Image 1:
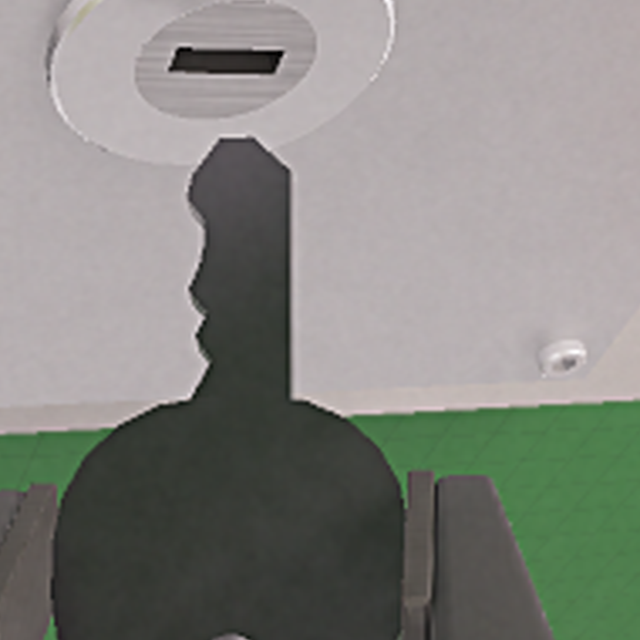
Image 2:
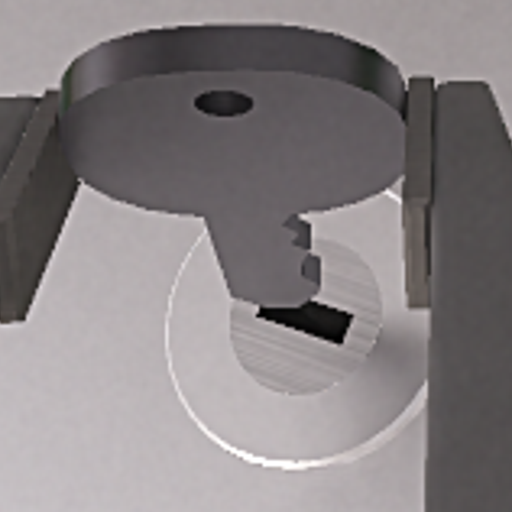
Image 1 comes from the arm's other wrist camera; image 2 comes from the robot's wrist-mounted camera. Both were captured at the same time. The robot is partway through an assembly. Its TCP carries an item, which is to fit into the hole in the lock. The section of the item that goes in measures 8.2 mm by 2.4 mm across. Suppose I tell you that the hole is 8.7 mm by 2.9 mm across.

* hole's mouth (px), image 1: (226,61)
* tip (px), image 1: (238,145)
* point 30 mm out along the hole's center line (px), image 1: (323,397)
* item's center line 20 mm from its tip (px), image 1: (235,393)
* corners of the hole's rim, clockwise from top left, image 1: (177,47), (285,50), (273,74), (166,72)
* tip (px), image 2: (283,294)
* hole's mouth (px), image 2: (305,315)
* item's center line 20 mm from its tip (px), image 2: (257,200)
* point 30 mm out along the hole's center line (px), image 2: (172,213)
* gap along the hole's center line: 8.0 mm
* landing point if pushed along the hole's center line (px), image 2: (314,318)
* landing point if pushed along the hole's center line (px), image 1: (214,61)
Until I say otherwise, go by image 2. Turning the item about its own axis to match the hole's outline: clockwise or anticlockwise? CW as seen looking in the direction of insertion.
clockwise
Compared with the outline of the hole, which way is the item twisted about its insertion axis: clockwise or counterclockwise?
It's twisted counterclockwise.
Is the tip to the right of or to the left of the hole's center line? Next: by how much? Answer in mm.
0.9 mm right
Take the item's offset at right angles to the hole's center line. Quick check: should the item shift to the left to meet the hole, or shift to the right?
It should shift to the left.
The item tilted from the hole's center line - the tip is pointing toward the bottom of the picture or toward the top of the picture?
down
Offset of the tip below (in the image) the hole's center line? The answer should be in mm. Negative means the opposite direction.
0.3
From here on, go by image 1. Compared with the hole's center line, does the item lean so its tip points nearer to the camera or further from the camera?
nearer
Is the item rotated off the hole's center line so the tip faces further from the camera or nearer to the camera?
nearer
